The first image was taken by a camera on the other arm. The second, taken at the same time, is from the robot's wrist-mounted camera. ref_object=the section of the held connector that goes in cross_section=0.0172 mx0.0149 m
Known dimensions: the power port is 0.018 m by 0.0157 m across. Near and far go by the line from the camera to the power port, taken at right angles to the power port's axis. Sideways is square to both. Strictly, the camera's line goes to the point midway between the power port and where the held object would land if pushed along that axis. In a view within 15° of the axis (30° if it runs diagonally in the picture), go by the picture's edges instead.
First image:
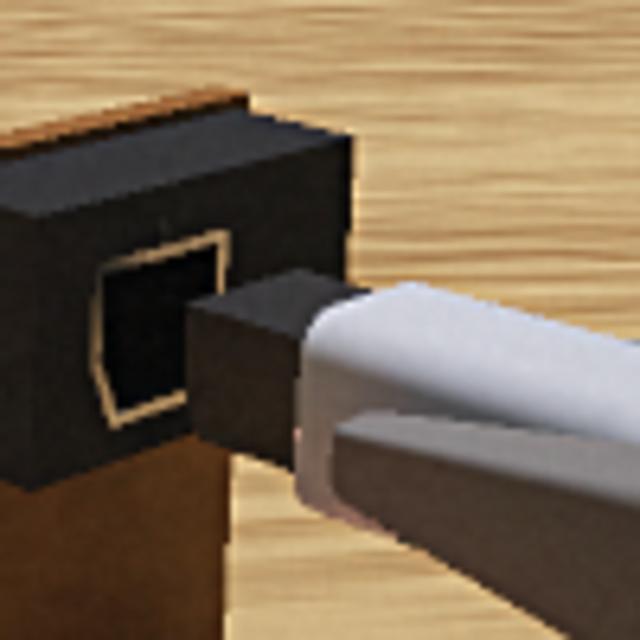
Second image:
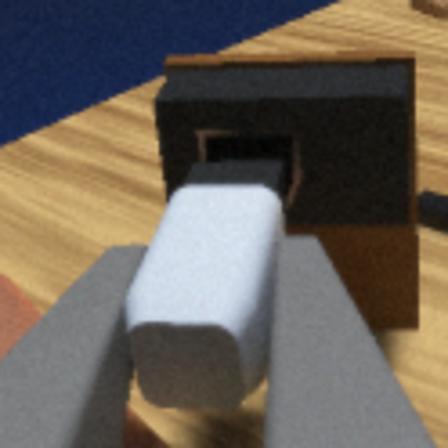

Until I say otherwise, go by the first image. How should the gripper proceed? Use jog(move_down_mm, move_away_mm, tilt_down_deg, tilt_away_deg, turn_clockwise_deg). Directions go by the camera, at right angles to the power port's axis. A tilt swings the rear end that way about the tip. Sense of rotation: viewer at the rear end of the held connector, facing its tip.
jog(0.0, 0.1, 0, 0, 0)
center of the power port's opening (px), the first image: (159, 329)
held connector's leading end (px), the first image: (239, 355)
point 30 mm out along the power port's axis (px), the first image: (394, 405)
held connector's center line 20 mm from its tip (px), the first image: (400, 407)
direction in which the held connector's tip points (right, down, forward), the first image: [-0.69, -0.20, 0.70]
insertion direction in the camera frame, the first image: [-0.69, -0.20, 0.70]
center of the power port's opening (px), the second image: (251, 170)
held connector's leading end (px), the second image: (242, 195)
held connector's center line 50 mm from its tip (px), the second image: (191, 353)
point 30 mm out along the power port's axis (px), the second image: (225, 246)
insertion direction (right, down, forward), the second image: [0.01, -0.38, 0.92]
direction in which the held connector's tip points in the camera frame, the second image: [0.01, -0.39, 0.92]
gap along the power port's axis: 11 mm
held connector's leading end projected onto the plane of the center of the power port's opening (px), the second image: (250, 170)
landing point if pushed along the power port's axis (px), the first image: (158, 329)
